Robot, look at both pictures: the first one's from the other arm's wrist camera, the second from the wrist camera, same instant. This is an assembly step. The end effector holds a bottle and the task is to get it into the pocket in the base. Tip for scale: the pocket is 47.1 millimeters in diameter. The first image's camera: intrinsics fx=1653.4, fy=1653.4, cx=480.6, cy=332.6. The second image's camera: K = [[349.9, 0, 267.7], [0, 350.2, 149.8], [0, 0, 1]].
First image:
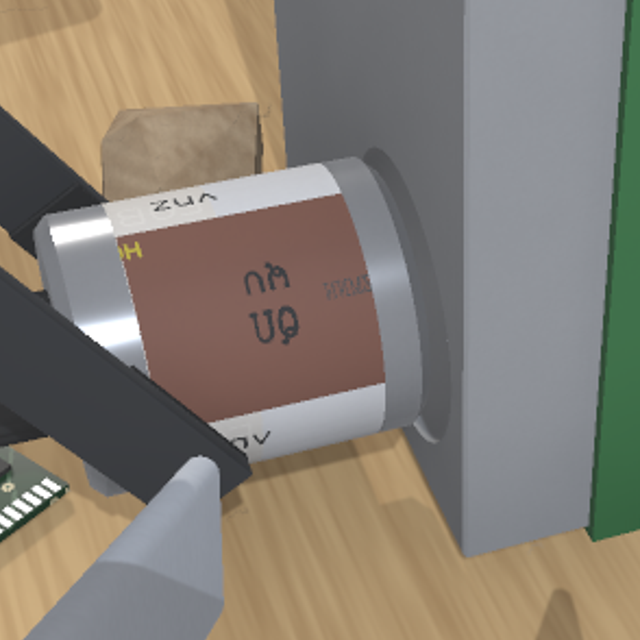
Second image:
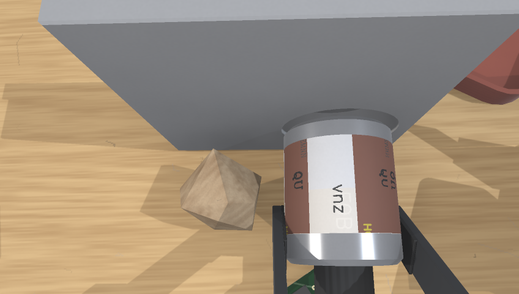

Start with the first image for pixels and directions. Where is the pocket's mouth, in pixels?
(401, 296)
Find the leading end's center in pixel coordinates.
(390, 289)
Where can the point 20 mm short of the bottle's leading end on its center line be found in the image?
(266, 316)
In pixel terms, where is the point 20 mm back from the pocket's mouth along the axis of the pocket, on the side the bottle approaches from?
(277, 322)
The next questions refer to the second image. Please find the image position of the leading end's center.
(335, 132)
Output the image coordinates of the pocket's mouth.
(338, 129)
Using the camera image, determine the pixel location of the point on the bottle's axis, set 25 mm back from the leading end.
(338, 193)
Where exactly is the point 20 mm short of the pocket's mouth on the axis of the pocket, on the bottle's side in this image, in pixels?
(341, 177)
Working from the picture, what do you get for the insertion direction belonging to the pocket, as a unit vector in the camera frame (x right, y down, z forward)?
[0.00, -0.97, 0.26]
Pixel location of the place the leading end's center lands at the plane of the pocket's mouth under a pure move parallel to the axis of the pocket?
(335, 129)
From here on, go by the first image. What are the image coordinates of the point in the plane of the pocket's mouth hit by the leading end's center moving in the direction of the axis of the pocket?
(398, 287)
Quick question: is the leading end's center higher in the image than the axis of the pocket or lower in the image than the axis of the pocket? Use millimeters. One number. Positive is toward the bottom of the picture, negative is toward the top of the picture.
-1
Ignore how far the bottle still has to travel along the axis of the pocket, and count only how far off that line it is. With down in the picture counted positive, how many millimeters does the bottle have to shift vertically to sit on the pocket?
1 mm
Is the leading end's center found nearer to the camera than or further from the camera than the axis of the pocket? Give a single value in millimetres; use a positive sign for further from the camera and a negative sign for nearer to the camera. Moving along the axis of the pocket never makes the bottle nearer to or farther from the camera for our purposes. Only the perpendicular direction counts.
1
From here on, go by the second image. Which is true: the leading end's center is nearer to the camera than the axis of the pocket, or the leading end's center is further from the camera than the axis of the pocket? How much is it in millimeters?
1 mm nearer
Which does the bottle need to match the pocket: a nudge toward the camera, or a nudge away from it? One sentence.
It needs a nudge away from the camera.
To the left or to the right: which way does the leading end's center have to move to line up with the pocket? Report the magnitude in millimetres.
1 mm right
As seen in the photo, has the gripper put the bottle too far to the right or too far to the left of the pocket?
It has put it too far to the left.
